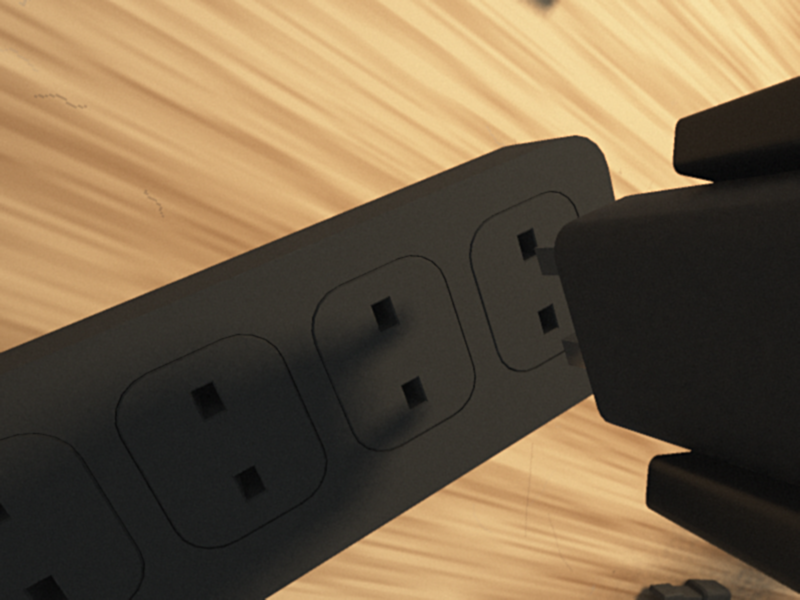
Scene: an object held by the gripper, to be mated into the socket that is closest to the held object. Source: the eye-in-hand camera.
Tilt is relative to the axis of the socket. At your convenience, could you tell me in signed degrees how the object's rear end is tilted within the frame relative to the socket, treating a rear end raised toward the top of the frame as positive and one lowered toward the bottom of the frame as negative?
+7°

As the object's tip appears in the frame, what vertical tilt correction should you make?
Tip tilted up

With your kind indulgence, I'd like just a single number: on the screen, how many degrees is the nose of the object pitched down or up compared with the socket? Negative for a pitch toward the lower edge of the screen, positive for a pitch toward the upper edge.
-7°

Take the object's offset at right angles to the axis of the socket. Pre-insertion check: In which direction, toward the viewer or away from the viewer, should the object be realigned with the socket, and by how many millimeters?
Away from the viewer, 10.3 mm

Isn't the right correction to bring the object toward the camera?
No

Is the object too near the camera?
Yes

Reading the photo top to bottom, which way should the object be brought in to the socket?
Toward the top

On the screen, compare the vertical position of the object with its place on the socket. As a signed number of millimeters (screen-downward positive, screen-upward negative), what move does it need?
-3.9 mm

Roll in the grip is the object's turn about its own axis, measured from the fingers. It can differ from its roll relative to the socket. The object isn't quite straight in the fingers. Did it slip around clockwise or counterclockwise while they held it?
It slipped around counterclockwise, 26 degrees.

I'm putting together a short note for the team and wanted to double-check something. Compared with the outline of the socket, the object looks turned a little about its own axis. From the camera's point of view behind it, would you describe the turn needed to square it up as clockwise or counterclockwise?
Counterclockwise

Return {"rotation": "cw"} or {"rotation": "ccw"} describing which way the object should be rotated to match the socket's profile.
{"rotation": "ccw"}
